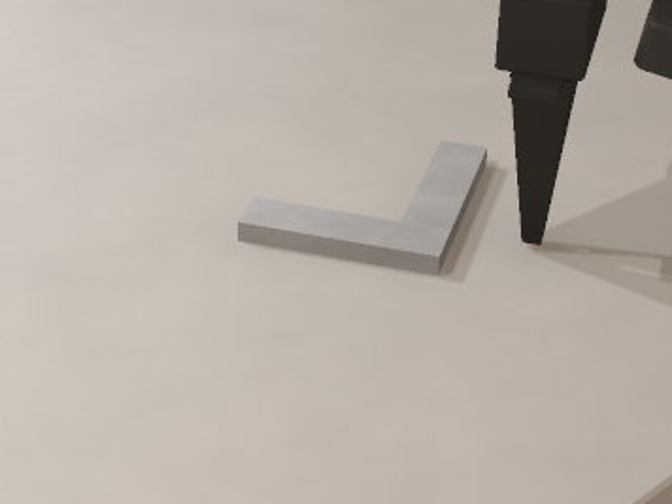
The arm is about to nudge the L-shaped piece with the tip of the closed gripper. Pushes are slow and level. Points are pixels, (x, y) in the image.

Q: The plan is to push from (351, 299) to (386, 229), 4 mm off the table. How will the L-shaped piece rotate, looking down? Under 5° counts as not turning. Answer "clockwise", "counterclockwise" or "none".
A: none
